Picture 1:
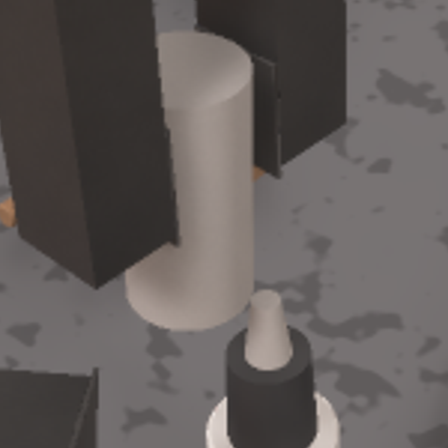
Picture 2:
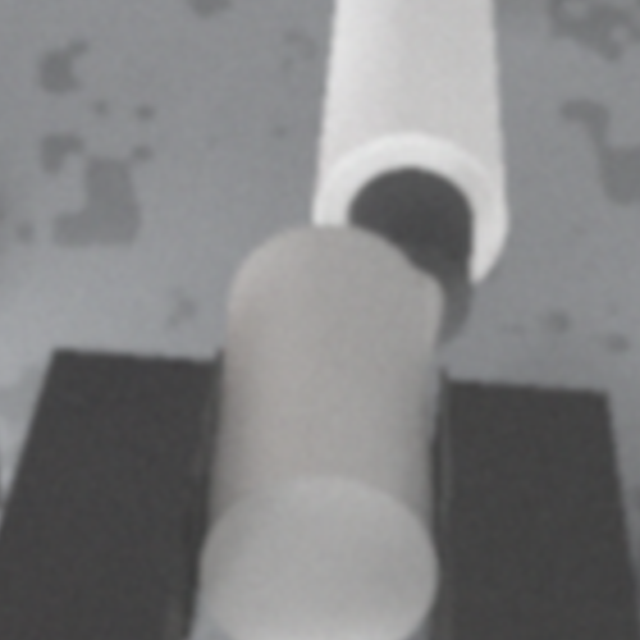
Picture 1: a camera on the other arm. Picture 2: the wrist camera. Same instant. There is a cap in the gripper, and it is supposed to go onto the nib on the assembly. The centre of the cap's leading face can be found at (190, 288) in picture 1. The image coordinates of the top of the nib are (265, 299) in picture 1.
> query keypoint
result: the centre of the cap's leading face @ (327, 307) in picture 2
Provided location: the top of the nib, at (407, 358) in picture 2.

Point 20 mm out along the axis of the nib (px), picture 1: (259, 179)
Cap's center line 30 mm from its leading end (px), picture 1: (183, 96)
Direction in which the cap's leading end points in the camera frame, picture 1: [-0.03, 0.82, 0.57]
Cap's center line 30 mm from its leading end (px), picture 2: (319, 538)
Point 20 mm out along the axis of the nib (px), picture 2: (404, 498)
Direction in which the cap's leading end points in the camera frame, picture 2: [-0.02, -0.38, 0.92]
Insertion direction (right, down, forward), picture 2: [0.01, -0.36, 0.93]
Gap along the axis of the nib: 3 mm
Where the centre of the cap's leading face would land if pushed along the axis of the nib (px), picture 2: (328, 287)
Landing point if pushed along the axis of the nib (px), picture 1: (192, 306)

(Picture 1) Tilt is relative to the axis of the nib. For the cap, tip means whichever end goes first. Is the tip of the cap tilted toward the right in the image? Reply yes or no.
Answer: no

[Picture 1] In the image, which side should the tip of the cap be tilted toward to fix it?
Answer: Right

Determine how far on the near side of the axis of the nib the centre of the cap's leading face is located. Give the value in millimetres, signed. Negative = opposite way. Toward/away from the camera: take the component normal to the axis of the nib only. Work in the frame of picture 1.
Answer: 0

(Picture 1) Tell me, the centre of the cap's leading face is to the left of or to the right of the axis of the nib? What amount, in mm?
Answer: Left, 10 mm

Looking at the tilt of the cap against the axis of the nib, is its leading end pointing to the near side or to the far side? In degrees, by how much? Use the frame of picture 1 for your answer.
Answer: 0°
